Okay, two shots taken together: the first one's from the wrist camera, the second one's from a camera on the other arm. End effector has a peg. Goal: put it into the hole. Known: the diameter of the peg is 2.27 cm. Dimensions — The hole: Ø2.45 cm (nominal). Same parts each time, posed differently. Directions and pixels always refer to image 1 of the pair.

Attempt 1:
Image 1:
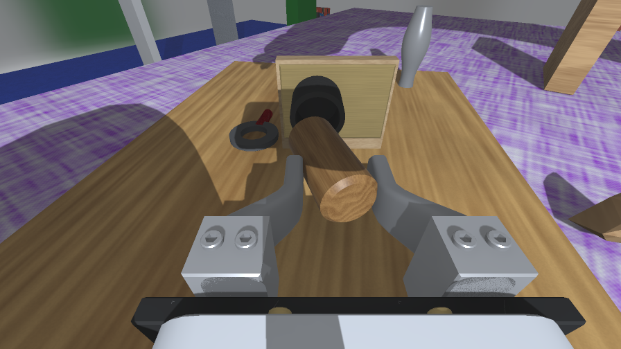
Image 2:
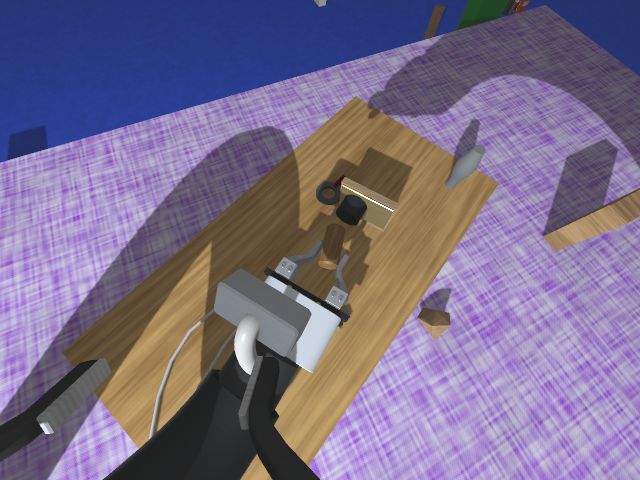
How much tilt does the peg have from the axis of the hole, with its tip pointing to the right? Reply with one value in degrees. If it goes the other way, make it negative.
-18
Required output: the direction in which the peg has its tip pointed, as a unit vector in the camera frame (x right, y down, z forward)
[-0.31, -0.60, 0.74]
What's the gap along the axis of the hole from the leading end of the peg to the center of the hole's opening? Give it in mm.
18 mm

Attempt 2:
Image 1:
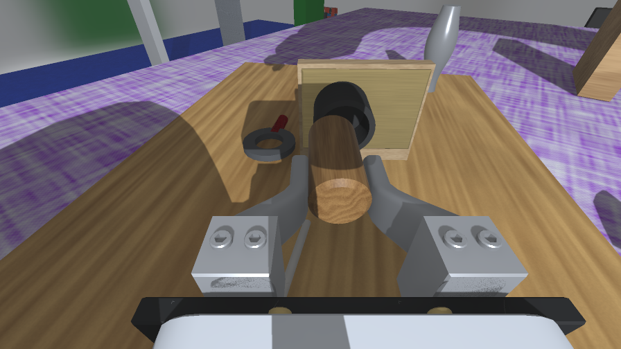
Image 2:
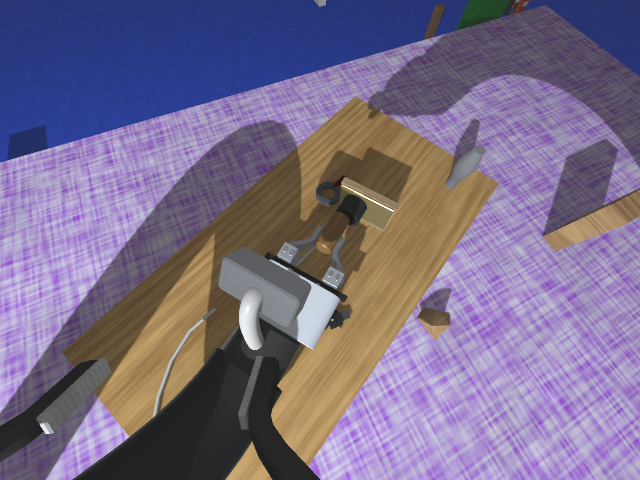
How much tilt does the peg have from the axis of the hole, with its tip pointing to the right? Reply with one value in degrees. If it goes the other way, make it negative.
-1
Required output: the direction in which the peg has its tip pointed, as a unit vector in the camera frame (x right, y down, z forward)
[0.00, -0.64, 0.76]
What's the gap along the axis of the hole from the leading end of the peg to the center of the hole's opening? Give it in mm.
0 mm

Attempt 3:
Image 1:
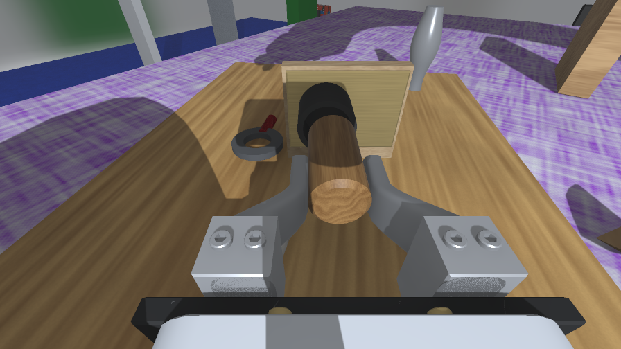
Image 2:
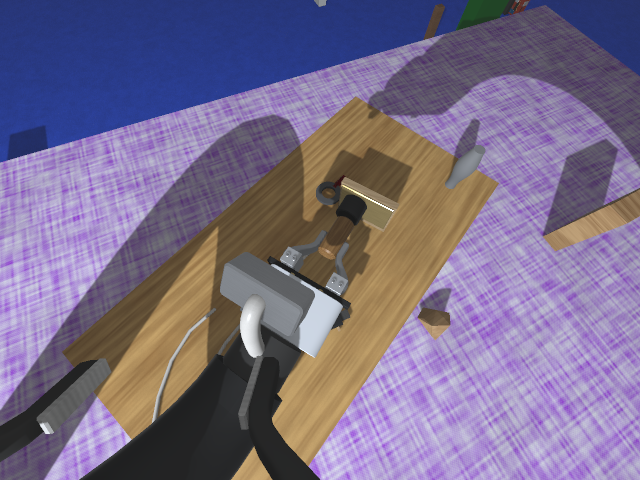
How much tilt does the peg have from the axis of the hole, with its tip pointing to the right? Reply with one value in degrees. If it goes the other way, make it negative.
0
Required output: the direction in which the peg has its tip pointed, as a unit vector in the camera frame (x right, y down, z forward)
[0.00, -0.65, 0.76]
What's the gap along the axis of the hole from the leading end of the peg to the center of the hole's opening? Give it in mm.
5 mm

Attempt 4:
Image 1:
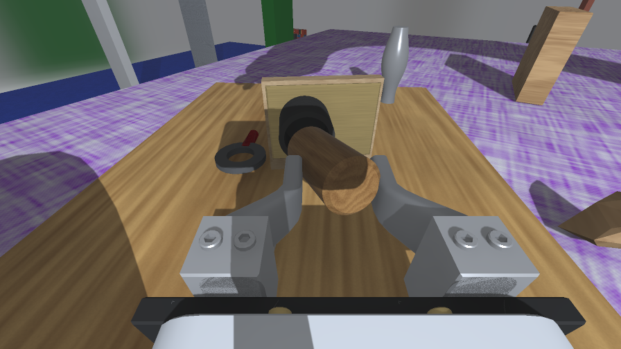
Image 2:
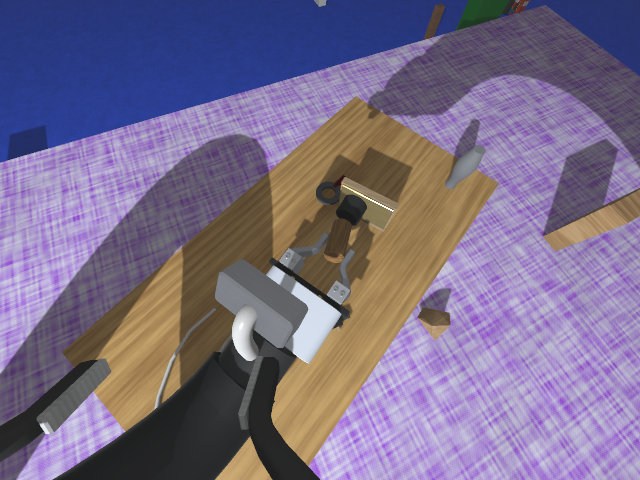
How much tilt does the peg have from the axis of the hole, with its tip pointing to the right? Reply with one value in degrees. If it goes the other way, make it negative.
-17
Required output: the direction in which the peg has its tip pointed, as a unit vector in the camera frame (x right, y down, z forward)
[-0.34, -0.39, 0.86]
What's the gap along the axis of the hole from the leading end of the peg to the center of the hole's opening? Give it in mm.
10 mm

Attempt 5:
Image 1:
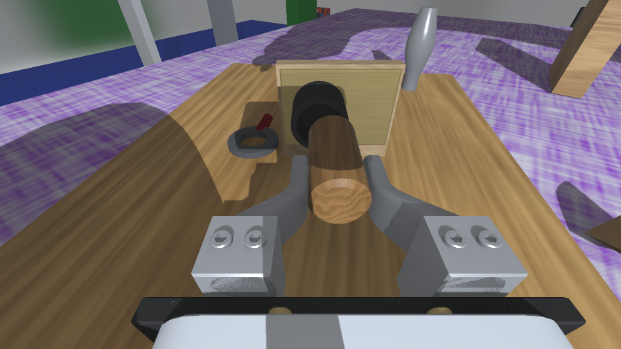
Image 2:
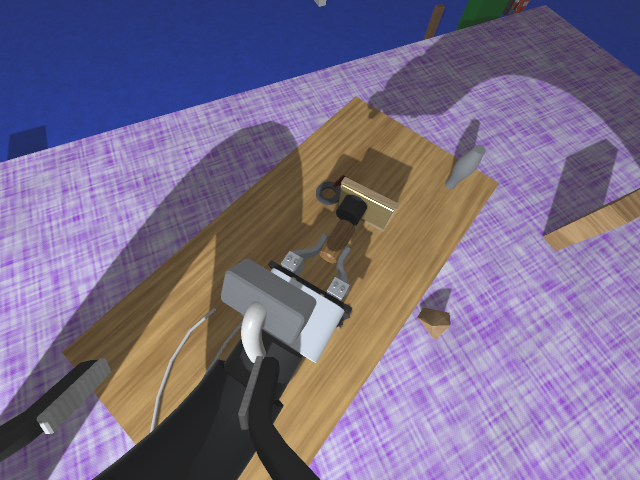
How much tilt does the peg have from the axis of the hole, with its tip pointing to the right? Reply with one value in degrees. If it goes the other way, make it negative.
0
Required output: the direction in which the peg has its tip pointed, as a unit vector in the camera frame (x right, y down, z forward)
[0.00, -0.64, 0.76]
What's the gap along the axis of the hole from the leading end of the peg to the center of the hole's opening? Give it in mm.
8 mm
